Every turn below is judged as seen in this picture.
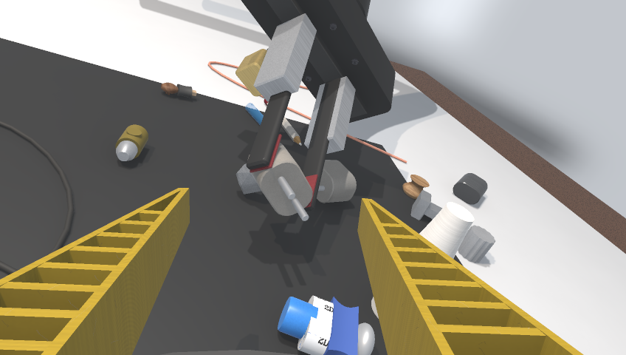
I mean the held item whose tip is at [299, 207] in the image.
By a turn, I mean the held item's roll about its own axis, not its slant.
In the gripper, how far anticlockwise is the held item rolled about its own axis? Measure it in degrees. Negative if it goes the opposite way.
-10.6
